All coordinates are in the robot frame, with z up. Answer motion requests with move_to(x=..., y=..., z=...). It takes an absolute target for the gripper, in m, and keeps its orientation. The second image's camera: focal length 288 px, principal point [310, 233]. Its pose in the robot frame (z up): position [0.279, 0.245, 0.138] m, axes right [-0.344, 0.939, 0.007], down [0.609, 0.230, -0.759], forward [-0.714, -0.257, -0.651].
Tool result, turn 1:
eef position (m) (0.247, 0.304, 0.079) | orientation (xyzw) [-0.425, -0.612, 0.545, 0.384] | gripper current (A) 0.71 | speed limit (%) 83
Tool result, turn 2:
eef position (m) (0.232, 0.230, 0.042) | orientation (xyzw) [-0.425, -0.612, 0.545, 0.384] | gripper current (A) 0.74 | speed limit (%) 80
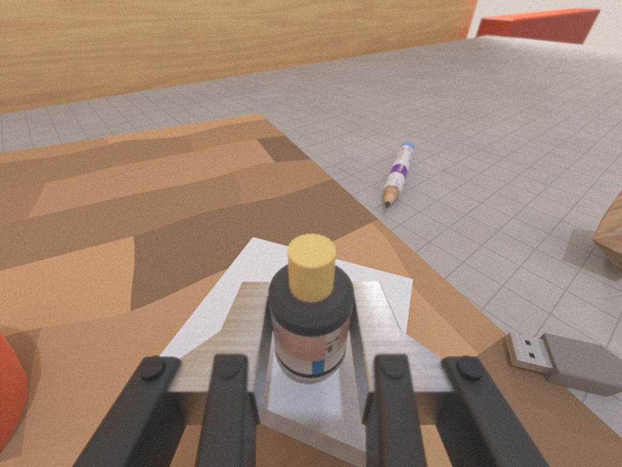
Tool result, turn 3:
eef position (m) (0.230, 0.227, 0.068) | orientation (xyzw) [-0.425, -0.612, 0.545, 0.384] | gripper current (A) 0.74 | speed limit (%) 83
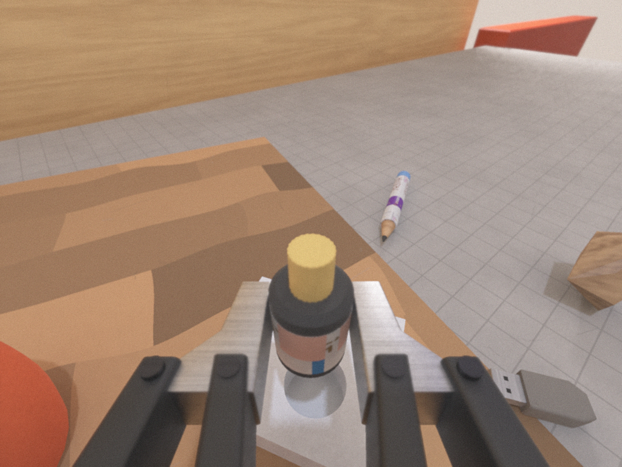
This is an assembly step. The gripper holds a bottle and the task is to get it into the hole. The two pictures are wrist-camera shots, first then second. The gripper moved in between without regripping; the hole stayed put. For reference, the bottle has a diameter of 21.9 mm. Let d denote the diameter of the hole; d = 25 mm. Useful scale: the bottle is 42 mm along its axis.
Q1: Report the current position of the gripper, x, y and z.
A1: (0.230, 0.227, 0.068)

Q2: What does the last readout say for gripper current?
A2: 0.74 A

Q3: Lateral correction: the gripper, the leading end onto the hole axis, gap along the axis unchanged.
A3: move_to(x=0.227, y=0.228, z=0.068)

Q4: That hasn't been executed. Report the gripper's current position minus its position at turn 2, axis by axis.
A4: (-0.002, -0.003, 0.026)
